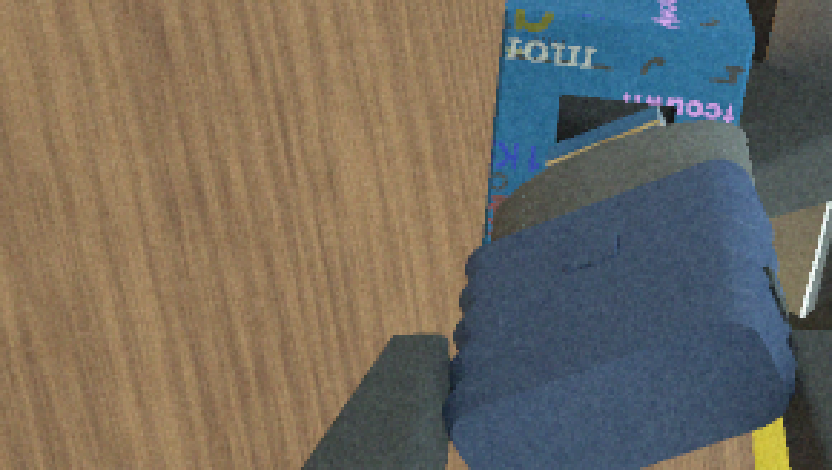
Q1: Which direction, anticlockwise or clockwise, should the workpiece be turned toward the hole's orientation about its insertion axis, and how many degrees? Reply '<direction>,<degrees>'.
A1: clockwise,31
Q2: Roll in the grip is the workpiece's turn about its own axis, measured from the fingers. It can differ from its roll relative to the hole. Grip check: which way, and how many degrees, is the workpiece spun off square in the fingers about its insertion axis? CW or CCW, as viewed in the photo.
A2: CCW 23°
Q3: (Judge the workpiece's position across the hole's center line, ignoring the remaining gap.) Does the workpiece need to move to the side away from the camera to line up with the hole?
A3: Yes
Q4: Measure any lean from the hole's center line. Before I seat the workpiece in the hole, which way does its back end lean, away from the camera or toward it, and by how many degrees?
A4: Away from the camera, by 2 degrees.
